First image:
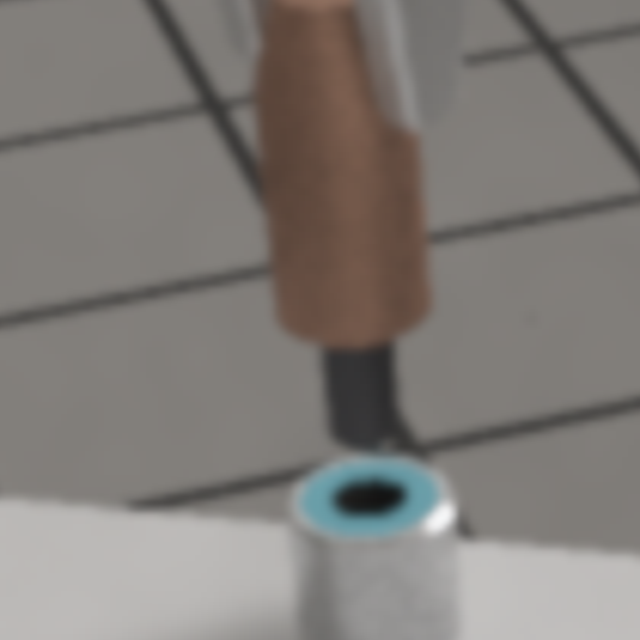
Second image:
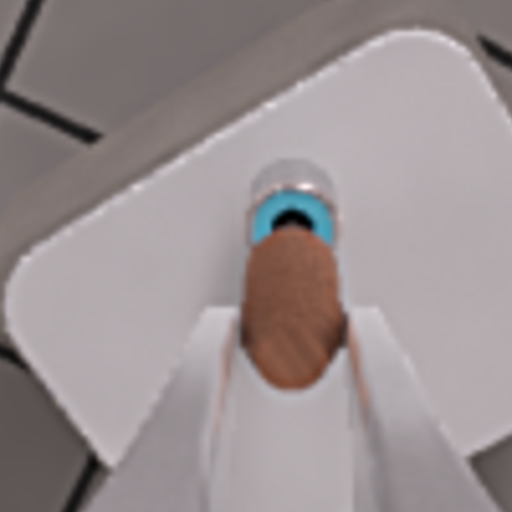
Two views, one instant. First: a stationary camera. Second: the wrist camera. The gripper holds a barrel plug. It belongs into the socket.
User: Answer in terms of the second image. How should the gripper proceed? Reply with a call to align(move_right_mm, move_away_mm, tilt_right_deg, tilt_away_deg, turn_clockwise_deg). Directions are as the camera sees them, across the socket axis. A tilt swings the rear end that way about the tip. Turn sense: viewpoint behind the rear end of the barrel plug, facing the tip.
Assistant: align(0.1, 0.2, 0, 0, 0)
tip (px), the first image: (365, 438)
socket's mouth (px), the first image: (369, 498)
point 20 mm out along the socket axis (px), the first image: (349, 261)
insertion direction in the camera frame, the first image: [0.04, 0.82, 0.58]
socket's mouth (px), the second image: (292, 229)
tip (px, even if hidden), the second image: (291, 241)
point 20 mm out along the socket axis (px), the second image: (292, 285)
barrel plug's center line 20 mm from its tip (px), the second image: (291, 301)
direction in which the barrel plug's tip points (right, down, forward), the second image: [0.00, -0.38, 0.93]
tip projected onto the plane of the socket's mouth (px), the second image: (291, 228)
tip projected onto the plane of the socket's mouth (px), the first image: (370, 496)
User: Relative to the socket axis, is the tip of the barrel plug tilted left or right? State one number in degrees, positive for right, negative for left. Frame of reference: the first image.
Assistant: 0
